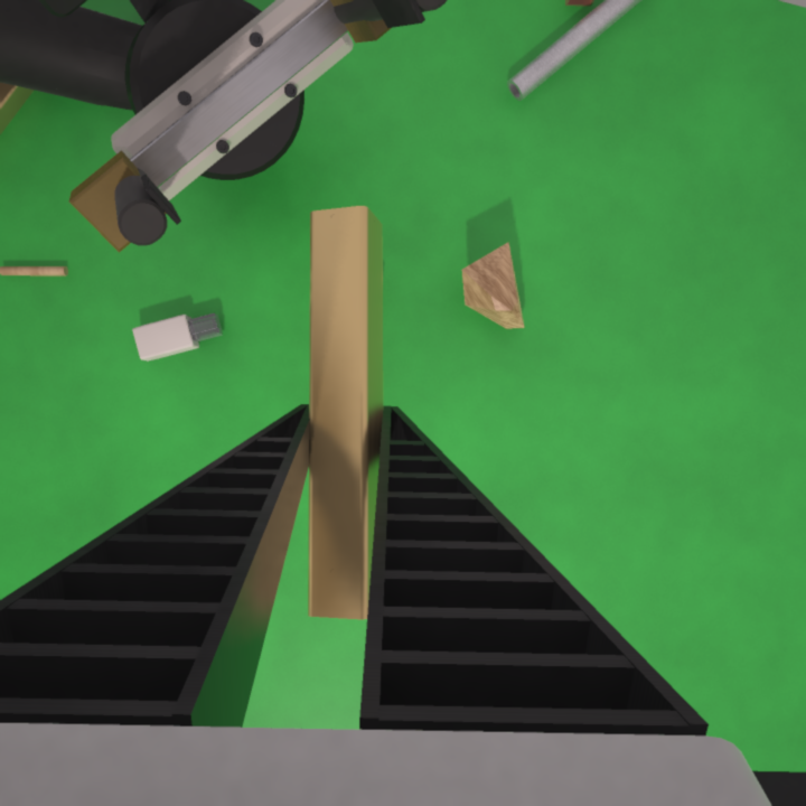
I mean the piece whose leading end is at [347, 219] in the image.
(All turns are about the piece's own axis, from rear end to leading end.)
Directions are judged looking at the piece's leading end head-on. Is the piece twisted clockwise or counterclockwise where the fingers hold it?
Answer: Clockwise
